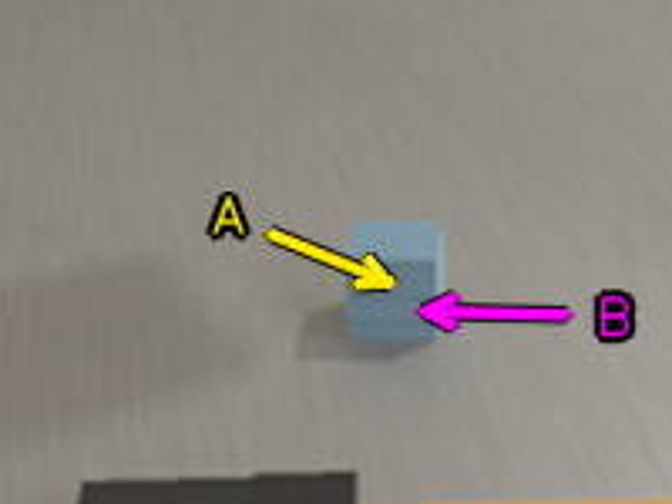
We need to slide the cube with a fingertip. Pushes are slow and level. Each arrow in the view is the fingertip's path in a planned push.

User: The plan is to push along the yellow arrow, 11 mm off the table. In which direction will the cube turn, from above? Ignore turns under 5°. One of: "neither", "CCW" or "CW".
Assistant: CW
